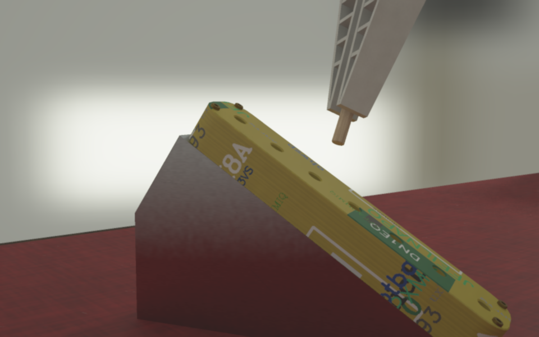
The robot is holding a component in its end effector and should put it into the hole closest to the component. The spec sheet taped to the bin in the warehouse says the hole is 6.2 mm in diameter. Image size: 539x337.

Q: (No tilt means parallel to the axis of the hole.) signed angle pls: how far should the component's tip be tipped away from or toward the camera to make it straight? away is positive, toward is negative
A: +31°
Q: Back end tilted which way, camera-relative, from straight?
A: Away from the camera.
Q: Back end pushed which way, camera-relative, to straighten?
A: Toward the camera.
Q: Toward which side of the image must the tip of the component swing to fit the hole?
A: Left
